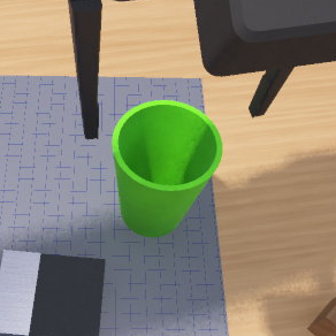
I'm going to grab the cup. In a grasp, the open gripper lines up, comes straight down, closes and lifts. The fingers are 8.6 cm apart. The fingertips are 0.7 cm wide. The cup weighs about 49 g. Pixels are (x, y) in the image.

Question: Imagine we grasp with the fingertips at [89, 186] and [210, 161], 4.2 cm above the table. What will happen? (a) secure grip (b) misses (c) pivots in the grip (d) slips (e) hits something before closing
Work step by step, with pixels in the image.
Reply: Way in: clear.
The fingers overlap it by 4.1 cm from their tips.
Width at the pads: 6.2 cm
Once gripped, the pads press on it head-on.
Weight: about 49 g
Center of mass: [157, 181], 0.6 cm horizontally from the middle of where it's gripped
The pads can hold that.
Answer: a
